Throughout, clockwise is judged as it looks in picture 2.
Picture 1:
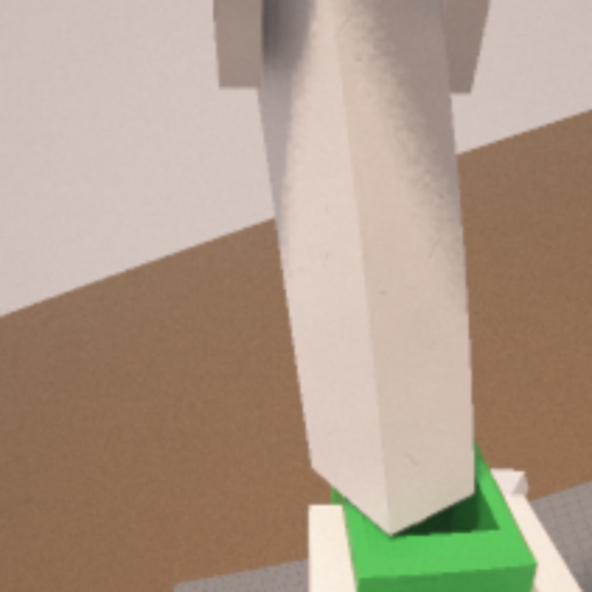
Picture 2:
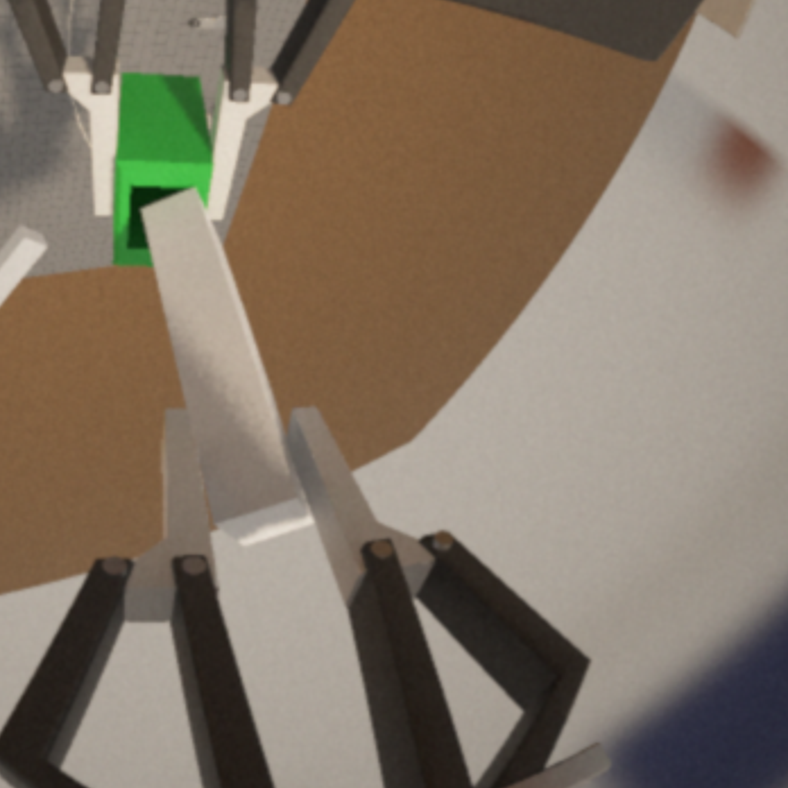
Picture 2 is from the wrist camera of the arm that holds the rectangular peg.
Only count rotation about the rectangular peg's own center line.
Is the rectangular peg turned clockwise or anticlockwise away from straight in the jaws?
anticlockwise
